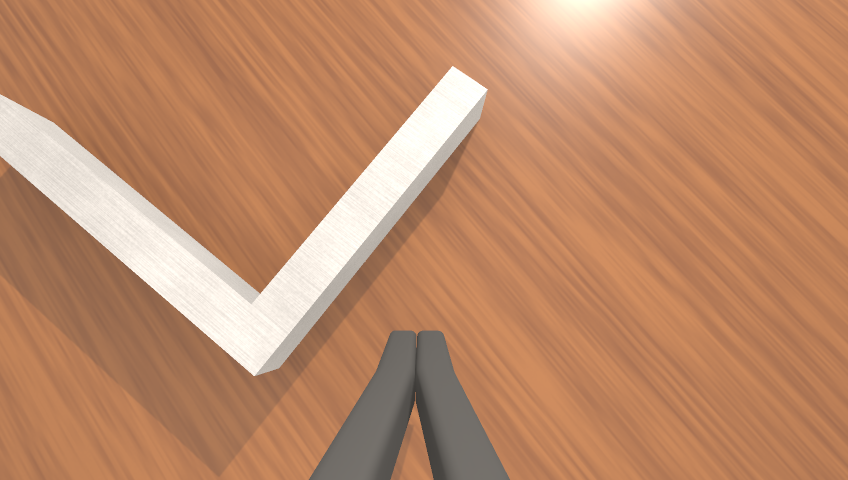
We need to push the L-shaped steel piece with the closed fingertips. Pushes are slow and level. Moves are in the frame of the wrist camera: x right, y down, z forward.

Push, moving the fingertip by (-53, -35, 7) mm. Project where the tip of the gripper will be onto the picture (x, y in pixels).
(249, 231)

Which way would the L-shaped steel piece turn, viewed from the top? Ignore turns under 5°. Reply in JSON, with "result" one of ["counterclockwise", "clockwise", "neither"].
{"result": "neither"}
